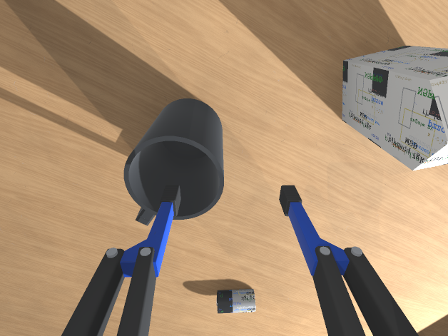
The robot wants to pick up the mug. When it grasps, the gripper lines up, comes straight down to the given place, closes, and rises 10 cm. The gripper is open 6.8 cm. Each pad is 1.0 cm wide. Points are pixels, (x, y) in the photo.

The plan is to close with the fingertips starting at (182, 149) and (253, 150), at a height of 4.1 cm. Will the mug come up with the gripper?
Yes.
